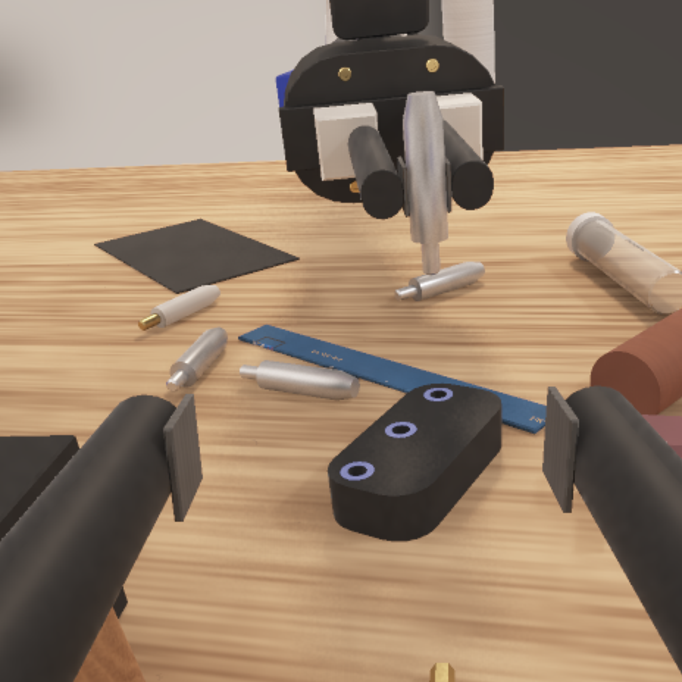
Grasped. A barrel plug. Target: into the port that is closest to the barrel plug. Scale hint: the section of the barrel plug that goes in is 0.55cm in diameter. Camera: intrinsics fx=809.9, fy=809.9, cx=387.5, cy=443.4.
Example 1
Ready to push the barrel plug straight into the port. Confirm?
Yes. It's lined up and straight, so push it straight in.
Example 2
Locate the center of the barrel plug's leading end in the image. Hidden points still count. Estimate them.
x=431, y=273
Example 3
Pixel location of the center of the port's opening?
x=438, y=394
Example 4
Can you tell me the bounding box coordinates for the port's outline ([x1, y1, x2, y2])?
[429, 390, 447, 398]
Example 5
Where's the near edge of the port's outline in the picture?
x=438, y=398
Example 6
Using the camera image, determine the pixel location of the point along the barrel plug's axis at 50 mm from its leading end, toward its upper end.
x=421, y=100
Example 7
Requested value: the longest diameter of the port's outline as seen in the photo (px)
17 px
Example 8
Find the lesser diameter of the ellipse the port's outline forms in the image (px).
8 px
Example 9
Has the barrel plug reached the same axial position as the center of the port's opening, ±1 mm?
no
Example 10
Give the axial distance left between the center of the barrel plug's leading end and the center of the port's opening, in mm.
42 mm
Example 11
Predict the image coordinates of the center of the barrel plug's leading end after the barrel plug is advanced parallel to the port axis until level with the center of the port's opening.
x=438, y=394
